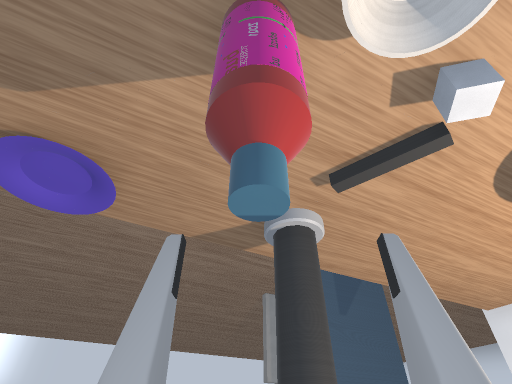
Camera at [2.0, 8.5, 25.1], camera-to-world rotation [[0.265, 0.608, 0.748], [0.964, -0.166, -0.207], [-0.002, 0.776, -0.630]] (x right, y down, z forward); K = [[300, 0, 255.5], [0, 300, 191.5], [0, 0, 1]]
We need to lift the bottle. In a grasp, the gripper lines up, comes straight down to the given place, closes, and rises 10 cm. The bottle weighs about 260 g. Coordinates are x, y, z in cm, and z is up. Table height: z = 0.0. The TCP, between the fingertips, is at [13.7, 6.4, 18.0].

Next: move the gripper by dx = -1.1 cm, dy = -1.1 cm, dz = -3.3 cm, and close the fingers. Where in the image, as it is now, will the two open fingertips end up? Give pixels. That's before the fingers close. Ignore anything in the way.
[165, 173] and [339, 171]

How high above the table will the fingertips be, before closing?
14.7 cm

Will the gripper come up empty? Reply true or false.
false

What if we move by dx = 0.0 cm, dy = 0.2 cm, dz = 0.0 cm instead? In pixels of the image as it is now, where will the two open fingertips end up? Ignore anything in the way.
[189, 237] and [383, 236]

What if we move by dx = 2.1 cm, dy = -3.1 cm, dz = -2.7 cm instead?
[159, 221] and [309, 221]

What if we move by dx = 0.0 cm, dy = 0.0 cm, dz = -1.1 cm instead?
[188, 217] and [372, 216]

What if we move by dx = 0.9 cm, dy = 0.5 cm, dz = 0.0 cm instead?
[203, 245] and [389, 244]

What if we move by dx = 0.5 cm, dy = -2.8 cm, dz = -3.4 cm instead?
[152, 195] and [309, 194]

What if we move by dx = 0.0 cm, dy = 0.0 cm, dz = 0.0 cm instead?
[185, 238] and [378, 237]

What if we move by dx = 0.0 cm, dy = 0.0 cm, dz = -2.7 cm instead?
[193, 191] and [364, 190]
